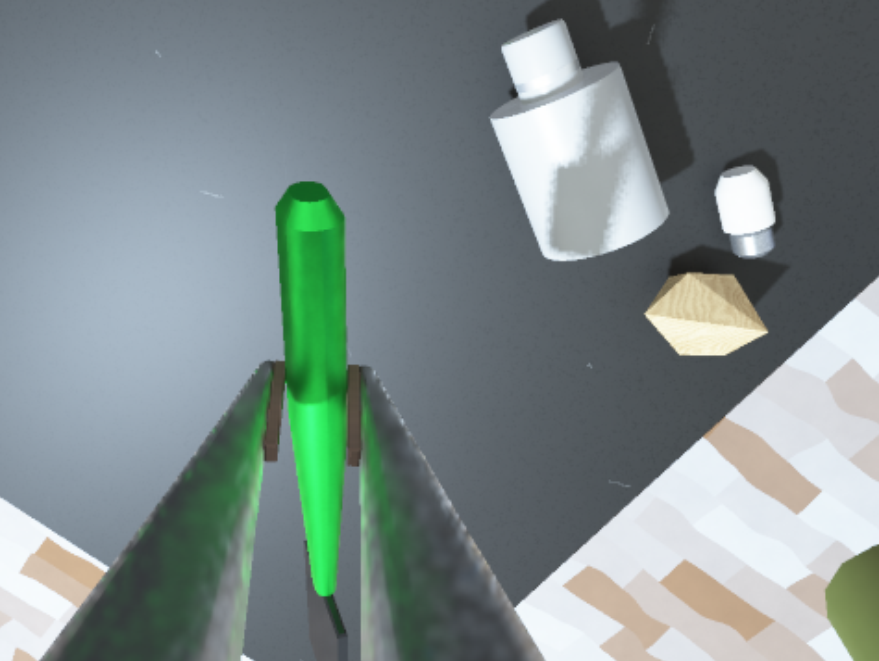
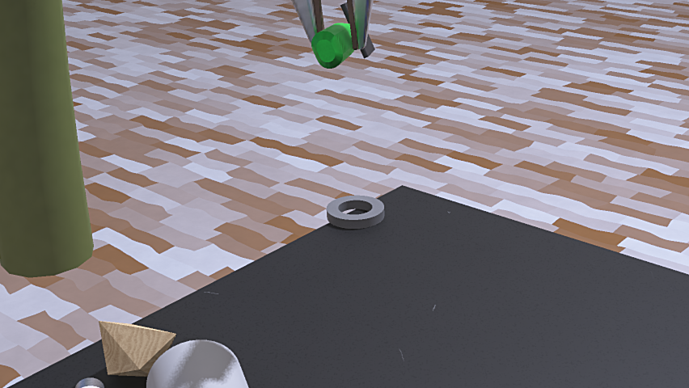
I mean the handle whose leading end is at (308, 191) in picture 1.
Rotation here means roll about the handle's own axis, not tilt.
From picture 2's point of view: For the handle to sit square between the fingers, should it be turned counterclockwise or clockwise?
clockwise
